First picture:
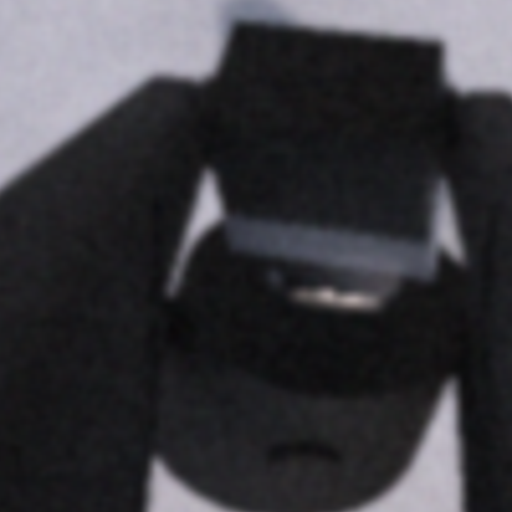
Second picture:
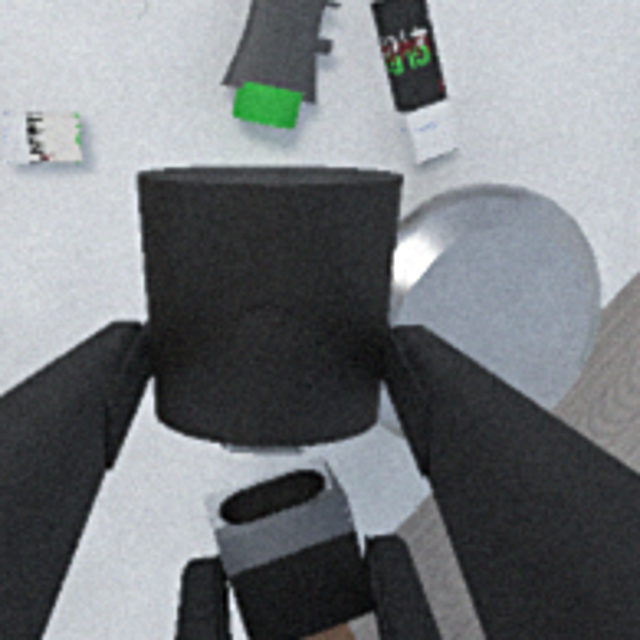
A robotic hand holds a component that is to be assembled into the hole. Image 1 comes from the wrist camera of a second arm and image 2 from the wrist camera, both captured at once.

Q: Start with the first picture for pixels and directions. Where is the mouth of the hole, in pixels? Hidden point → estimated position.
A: (343, 211)
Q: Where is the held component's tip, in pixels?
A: (337, 268)
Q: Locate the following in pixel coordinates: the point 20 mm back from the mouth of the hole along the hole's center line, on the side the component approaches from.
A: (357, 300)
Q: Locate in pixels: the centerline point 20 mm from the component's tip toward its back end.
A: (311, 338)
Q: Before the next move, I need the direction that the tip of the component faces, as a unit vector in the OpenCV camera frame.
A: [0.16, -0.66, -0.73]
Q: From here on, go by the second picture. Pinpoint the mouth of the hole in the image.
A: (272, 495)
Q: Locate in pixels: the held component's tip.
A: (265, 444)
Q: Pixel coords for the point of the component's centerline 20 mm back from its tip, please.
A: (267, 332)
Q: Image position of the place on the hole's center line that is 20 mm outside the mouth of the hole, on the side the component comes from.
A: (242, 395)
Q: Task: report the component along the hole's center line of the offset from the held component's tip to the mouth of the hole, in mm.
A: 10.6 mm
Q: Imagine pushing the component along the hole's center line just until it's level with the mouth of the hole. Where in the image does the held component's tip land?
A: (281, 497)
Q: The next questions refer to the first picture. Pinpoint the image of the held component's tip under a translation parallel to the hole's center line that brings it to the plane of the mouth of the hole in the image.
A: (329, 219)
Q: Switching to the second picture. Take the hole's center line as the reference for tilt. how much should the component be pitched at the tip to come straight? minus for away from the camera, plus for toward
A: -2°
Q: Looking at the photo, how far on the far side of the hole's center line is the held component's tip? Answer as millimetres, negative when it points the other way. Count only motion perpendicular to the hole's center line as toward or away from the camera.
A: -1.3
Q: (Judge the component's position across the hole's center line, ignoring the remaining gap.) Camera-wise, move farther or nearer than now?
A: Farther
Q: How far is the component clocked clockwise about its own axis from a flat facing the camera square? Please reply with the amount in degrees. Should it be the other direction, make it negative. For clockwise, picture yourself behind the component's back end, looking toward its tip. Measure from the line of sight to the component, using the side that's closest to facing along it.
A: 0
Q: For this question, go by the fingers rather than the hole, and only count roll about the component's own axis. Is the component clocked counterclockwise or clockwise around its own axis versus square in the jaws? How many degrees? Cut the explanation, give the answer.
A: 0 degrees
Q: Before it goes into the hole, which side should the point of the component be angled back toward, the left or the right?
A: It should be angled back toward the right.
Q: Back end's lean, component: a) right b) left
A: a
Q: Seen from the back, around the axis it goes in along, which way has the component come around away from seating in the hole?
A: Clockwise
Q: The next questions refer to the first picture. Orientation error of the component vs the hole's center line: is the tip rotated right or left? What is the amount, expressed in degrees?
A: Right, 15 degrees
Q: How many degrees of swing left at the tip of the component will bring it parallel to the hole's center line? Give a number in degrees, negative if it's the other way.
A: 15
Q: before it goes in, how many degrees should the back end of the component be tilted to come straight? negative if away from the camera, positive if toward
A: +6°
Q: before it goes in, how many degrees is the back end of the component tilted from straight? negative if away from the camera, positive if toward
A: -6°
